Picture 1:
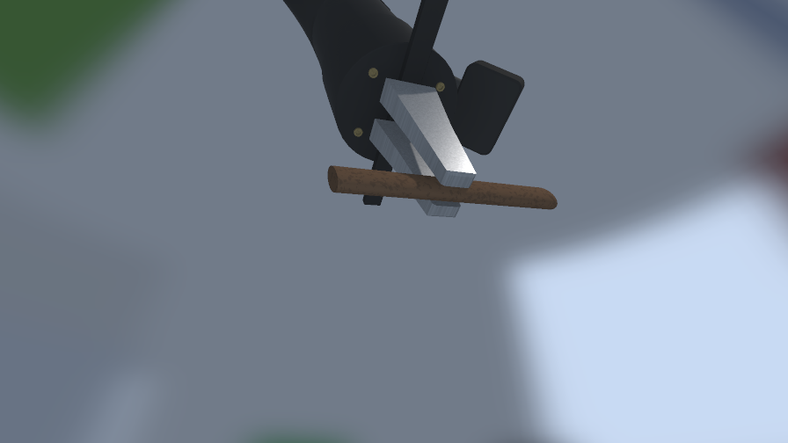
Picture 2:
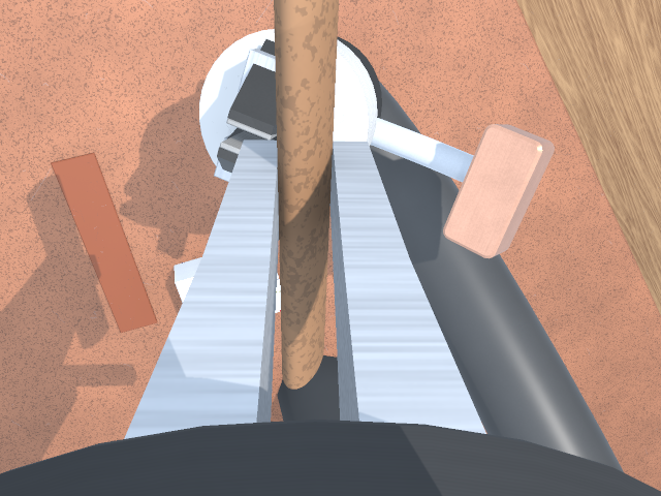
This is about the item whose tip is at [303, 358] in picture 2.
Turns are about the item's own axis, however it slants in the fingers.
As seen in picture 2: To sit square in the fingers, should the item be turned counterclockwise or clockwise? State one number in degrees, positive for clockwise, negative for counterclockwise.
-16.9
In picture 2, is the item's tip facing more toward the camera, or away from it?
away
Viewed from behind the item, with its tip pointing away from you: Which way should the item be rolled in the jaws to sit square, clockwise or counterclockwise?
counterclockwise
